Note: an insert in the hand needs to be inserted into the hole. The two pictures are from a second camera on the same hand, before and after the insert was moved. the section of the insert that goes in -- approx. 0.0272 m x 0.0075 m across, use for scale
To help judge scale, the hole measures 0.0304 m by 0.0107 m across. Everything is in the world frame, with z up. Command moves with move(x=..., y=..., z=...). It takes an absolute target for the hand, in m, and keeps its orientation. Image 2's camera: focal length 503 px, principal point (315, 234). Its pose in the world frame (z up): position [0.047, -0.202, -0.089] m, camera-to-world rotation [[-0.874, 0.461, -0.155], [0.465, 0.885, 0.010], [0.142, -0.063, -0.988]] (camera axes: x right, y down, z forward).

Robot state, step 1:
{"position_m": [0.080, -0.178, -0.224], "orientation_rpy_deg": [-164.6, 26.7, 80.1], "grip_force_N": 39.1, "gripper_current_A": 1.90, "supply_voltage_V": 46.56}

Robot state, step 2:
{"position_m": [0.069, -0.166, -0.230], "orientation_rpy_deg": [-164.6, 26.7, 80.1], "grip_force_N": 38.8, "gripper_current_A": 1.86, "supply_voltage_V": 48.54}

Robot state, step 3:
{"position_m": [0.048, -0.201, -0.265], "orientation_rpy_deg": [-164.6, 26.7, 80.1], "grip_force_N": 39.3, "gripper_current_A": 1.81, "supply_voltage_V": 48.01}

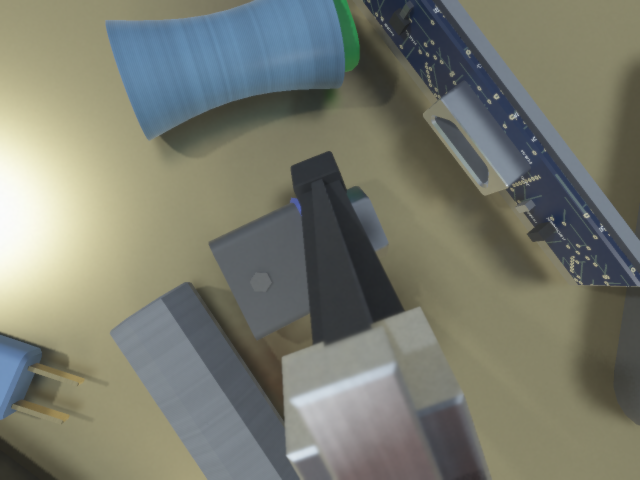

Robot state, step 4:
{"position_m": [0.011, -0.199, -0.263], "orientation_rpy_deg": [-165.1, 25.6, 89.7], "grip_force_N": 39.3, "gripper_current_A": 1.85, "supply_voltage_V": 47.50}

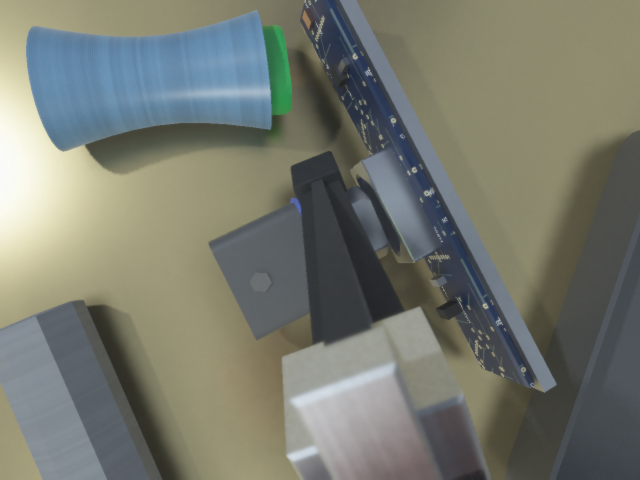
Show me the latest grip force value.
39.3 N
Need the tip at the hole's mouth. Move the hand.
move(x=0.009, y=-0.200, z=-0.262)
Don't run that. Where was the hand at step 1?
[0.080, -0.178, -0.224]
